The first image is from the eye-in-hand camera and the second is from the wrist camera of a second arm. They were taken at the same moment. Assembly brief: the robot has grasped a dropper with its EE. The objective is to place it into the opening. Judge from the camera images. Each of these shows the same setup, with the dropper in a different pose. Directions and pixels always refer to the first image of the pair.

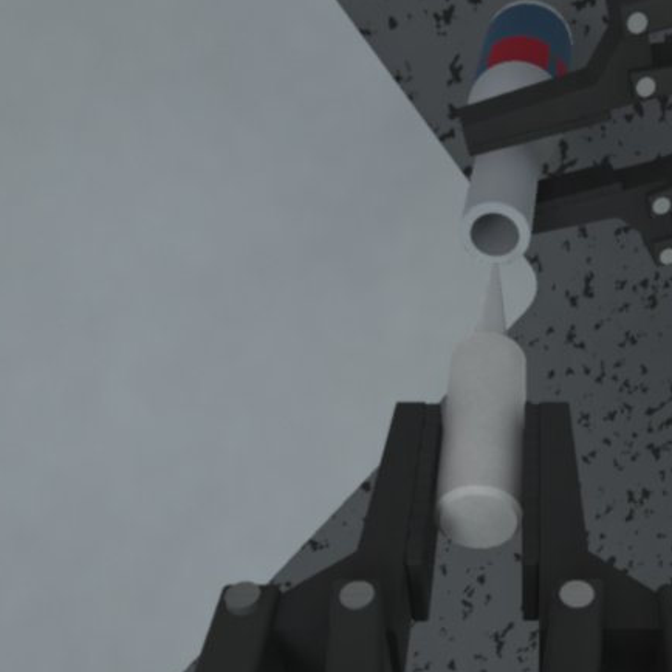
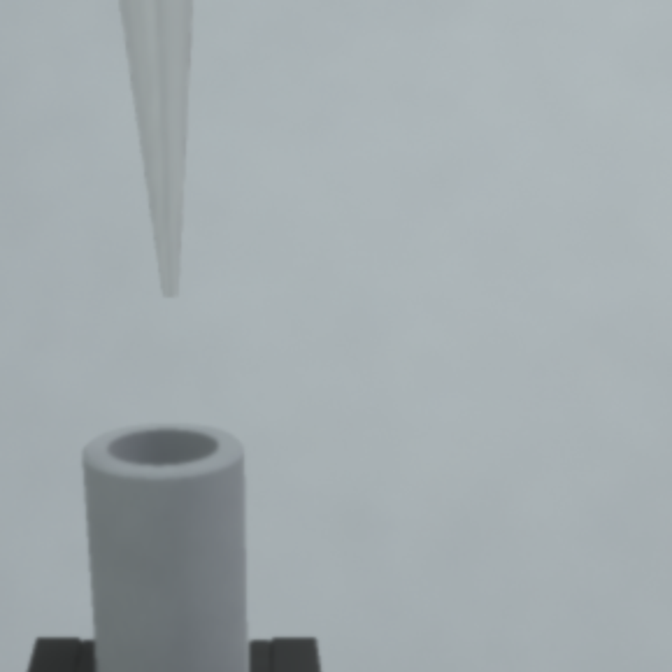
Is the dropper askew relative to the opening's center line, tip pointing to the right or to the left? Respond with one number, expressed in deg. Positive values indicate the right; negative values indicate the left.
-3
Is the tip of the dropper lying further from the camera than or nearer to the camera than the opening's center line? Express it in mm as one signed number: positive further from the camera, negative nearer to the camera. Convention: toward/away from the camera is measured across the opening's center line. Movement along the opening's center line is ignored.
-2

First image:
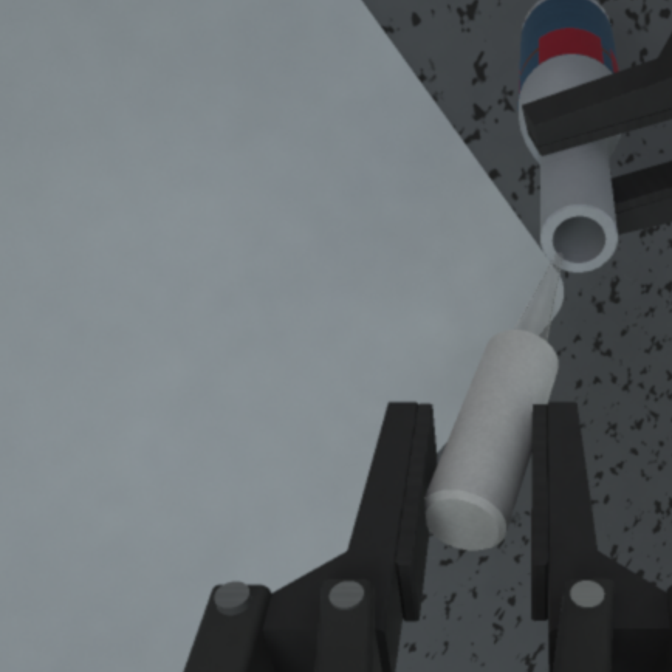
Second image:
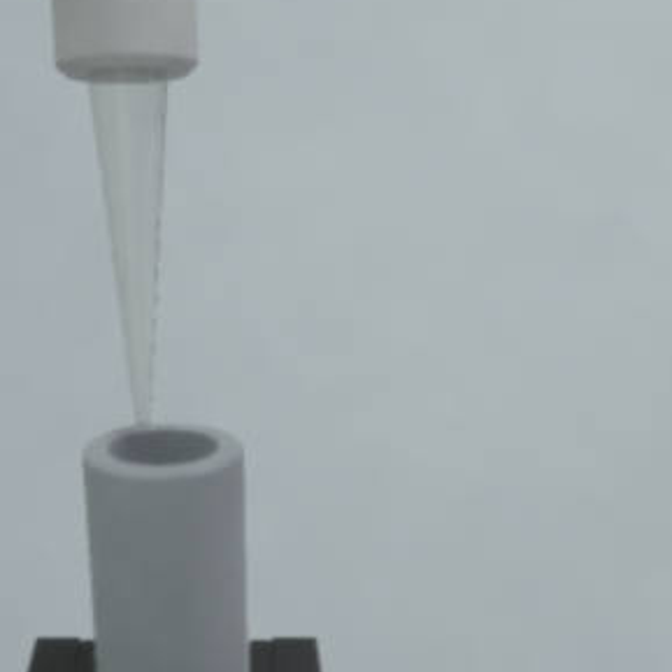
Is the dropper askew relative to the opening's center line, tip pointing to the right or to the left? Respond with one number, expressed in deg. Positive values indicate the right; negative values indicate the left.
13
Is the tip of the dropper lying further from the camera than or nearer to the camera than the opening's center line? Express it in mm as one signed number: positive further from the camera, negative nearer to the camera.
3
